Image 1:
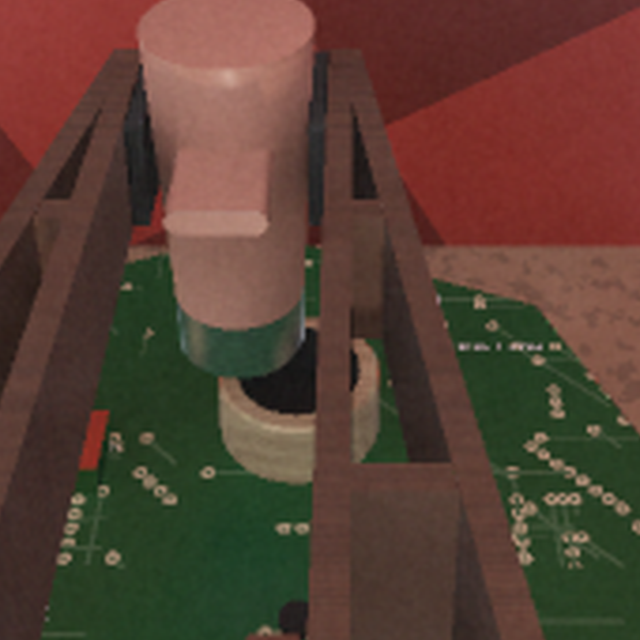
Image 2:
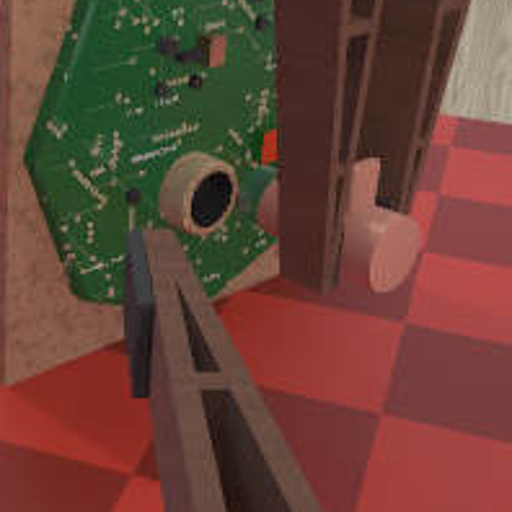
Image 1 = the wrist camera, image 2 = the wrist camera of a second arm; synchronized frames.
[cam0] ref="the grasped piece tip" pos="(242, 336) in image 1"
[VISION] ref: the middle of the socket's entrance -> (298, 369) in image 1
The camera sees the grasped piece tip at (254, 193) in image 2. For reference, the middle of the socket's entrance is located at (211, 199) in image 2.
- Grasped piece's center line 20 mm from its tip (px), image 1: (234, 183)
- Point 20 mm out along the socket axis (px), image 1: (295, 226)
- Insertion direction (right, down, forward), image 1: [0.00, 0.89, 0.46]
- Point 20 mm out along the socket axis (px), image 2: (278, 230)
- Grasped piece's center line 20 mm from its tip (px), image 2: (324, 223)
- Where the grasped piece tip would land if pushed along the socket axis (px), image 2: (230, 182)
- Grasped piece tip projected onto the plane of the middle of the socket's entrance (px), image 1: (245, 388)

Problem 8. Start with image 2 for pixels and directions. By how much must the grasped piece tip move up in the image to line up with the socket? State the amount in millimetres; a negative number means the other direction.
-5.4

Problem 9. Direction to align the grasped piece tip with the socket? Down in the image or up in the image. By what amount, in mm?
Down, 5.4 mm

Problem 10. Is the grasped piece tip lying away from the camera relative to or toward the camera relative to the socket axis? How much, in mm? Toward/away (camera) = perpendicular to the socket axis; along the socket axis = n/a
Away, 3.6 mm
